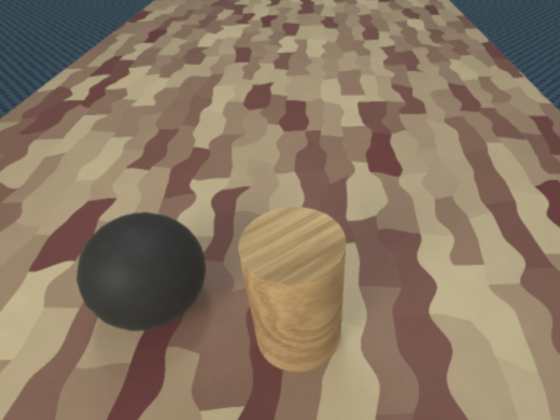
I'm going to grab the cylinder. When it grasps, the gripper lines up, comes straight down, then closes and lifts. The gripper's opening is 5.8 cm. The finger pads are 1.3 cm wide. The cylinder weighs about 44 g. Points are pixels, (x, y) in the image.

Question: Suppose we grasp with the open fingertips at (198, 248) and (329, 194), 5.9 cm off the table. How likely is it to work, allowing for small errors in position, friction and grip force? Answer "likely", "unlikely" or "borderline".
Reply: borderline
